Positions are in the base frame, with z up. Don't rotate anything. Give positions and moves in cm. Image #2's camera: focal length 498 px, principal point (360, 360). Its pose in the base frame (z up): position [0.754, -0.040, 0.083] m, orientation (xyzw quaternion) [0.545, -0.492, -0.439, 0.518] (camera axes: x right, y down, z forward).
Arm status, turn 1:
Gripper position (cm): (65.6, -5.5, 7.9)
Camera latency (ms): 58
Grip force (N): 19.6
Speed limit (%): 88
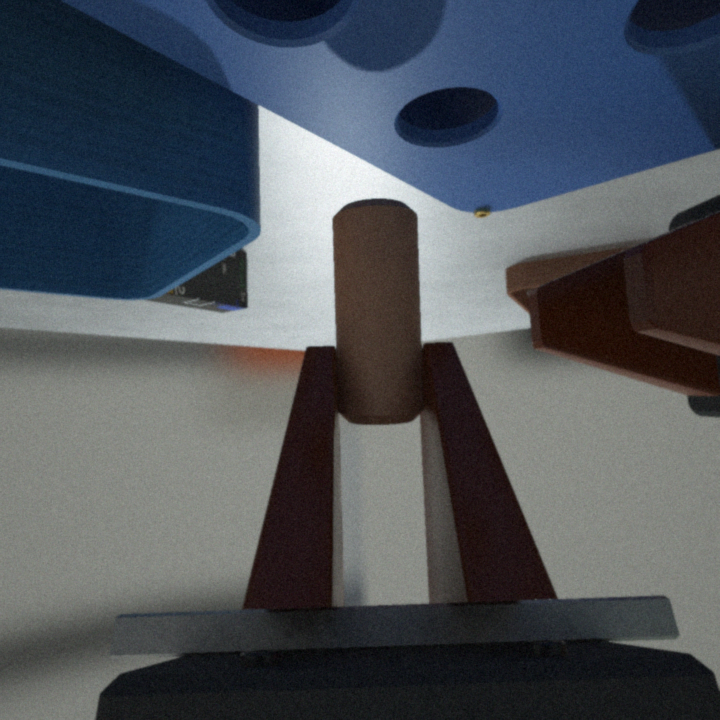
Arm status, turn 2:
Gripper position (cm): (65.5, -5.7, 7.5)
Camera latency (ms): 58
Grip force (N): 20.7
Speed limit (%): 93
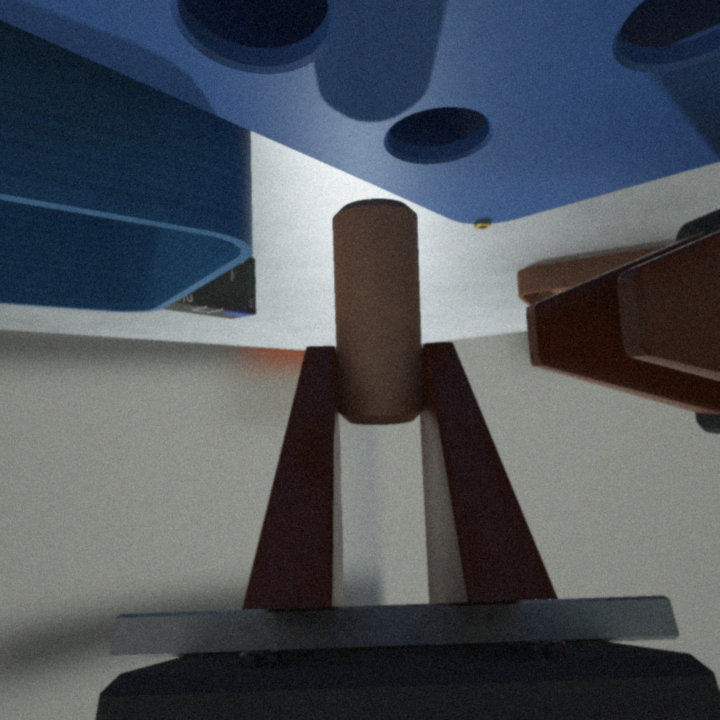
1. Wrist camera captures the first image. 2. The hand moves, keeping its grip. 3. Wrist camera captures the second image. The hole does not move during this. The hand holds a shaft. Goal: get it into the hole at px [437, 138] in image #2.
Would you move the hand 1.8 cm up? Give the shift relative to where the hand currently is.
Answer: (0.0, 0.0, 1.8)
